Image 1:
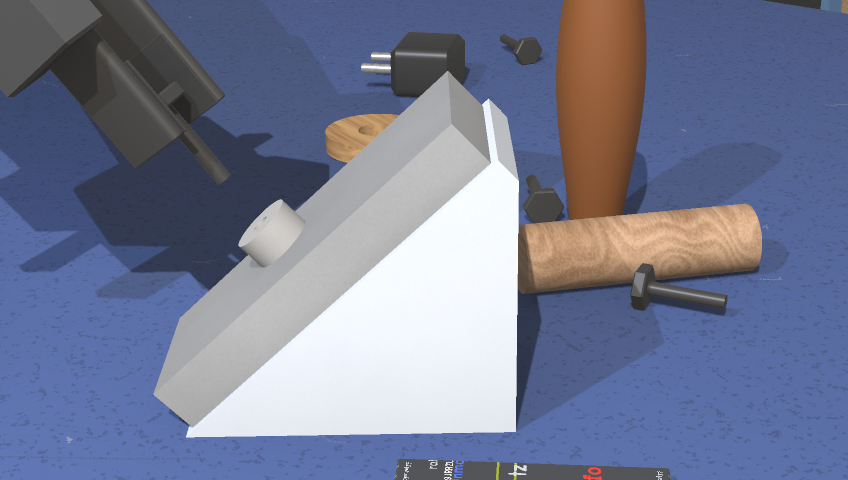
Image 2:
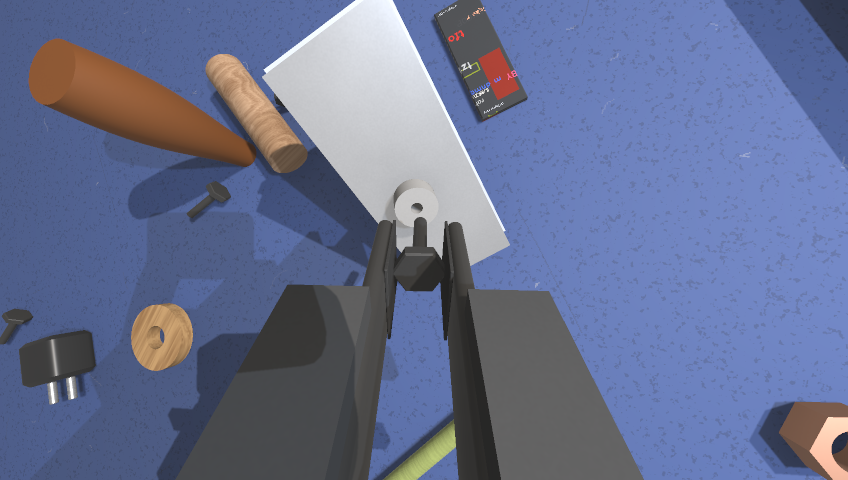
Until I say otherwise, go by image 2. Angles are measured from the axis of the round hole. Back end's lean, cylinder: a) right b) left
b

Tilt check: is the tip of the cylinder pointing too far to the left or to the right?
right

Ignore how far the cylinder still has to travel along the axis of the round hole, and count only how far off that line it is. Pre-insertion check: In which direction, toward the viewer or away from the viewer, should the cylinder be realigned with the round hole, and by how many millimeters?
Away from the viewer, 2.6 mm

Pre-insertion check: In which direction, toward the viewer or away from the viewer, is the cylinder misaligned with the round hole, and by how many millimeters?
Toward the viewer, 2.6 mm

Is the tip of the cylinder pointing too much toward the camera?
No

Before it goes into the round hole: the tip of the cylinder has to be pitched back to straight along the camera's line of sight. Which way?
Toward the lens
